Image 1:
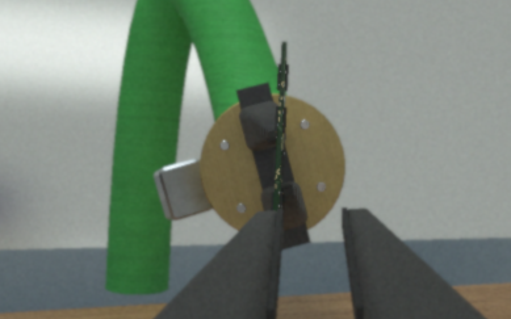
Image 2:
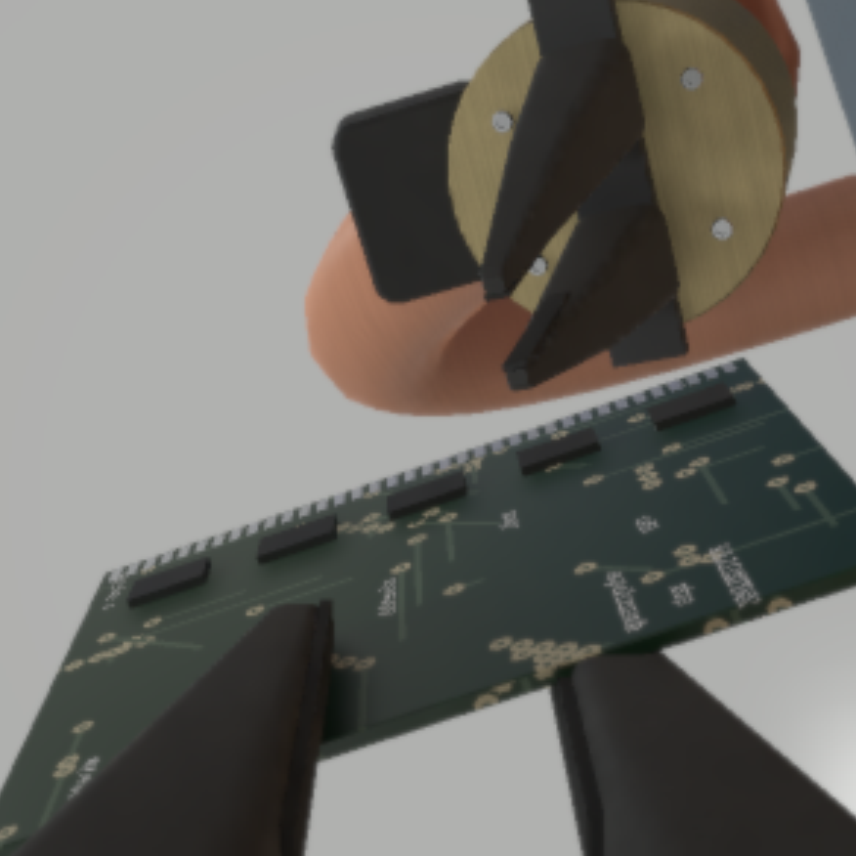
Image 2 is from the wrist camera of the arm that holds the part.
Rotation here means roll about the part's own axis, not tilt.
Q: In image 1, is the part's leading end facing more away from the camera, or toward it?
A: Toward

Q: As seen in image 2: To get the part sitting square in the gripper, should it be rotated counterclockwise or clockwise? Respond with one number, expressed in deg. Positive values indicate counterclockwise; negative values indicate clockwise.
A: -18

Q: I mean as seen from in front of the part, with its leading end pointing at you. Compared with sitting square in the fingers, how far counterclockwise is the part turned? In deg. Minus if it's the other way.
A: -18

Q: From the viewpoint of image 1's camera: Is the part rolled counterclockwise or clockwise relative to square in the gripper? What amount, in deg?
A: Clockwise, 18°

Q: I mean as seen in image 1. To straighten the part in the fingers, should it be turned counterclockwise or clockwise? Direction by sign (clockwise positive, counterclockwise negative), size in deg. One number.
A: -18
